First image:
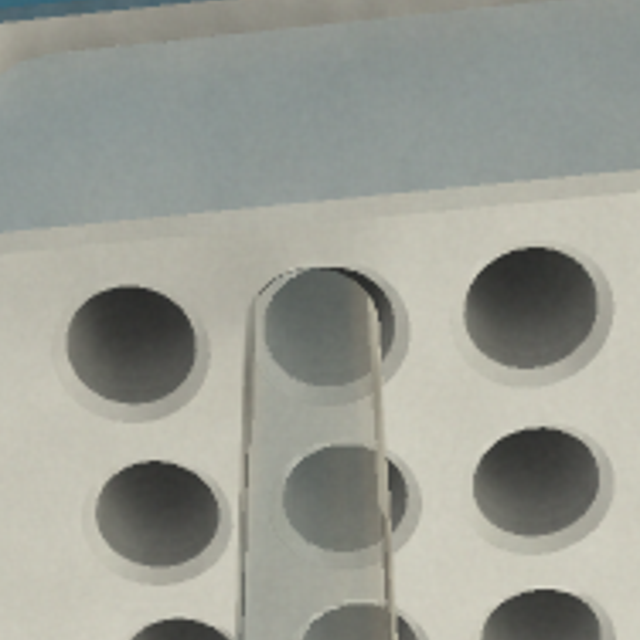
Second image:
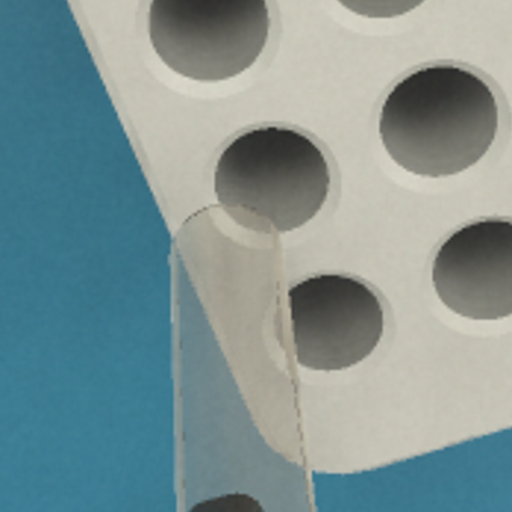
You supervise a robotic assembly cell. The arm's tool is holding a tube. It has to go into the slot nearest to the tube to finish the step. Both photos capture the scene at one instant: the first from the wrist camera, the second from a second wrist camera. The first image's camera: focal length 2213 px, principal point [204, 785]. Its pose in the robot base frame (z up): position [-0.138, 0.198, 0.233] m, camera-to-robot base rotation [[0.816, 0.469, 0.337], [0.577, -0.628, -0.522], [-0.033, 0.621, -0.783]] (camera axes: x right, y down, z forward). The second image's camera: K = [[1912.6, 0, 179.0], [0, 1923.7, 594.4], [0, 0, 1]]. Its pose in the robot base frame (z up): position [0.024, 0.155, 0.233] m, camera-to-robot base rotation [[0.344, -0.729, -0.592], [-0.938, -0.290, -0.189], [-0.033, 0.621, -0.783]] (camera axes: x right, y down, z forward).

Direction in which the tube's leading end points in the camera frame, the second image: [-0.02, -0.61, 0.79]
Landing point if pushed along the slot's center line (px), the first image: [311, 280]
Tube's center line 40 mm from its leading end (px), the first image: [314, 558]

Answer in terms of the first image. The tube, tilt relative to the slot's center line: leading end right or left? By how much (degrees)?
0°

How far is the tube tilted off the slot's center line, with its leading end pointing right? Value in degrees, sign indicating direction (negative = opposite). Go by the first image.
0
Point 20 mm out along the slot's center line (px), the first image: [331, 429]
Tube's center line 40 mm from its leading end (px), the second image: [240, 438]

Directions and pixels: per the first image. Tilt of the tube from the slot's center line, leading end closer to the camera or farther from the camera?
Closer

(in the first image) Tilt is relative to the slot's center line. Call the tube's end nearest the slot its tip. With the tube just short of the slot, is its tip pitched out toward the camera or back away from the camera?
Out toward the camera
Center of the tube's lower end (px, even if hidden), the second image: [226, 251]
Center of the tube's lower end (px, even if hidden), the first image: [311, 323]
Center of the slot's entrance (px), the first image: [329, 334]
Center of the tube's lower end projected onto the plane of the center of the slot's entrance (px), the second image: [227, 213]
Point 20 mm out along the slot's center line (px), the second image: [272, 269]

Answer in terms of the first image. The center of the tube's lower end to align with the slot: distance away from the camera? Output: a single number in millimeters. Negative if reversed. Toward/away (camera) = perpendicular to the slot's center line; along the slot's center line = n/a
6.1

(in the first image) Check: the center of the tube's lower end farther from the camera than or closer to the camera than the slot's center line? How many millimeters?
Closer, 6.1 mm
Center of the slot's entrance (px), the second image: [271, 187]

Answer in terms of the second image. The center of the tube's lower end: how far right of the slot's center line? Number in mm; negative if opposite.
-5.3

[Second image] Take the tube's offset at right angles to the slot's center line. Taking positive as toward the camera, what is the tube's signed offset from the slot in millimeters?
-3.5 mm

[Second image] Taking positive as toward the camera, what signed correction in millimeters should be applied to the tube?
+3.5 mm
